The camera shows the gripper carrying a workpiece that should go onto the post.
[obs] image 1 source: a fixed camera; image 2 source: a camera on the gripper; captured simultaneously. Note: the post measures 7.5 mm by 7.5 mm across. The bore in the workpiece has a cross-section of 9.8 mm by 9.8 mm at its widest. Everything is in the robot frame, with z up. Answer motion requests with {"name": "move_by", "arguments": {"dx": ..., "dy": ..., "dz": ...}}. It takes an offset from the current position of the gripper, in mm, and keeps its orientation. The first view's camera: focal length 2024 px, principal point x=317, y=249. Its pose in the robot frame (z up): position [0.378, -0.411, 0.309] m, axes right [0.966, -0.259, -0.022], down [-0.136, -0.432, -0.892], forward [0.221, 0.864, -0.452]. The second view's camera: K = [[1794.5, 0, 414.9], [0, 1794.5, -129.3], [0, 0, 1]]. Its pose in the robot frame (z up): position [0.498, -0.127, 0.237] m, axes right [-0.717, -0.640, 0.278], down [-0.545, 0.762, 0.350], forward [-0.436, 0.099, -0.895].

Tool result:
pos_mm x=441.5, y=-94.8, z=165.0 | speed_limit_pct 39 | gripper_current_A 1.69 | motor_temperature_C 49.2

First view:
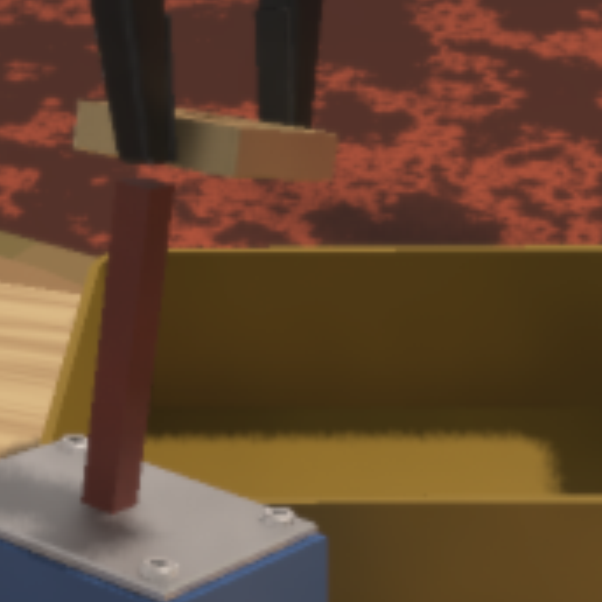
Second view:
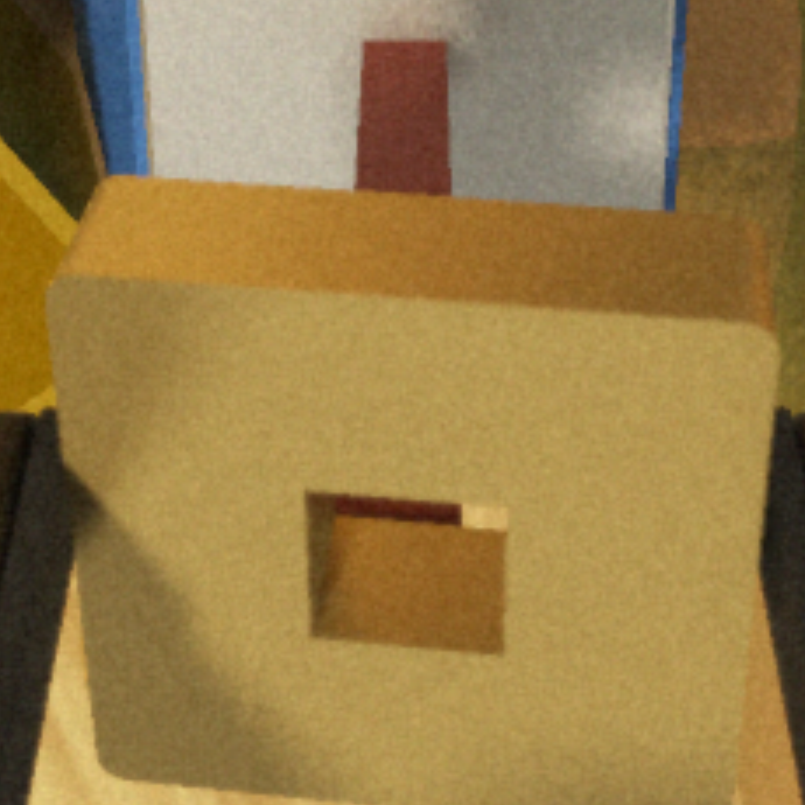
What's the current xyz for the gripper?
x=441.5, y=-94.8, z=165.0
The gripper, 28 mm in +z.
{"name": "move_by", "arguments": {"dx": 0.0, "dy": 0.0, "dz": 28.0}}
